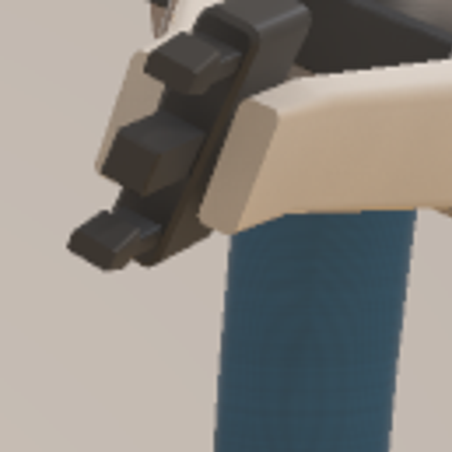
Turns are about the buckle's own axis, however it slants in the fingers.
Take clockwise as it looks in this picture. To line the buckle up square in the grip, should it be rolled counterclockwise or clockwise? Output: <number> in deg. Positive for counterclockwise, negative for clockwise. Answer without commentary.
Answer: 4.6
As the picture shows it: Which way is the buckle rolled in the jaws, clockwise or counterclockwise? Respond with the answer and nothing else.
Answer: clockwise
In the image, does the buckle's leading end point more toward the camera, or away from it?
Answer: toward
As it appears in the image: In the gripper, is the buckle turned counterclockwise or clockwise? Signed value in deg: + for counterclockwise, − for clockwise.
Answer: -4.6
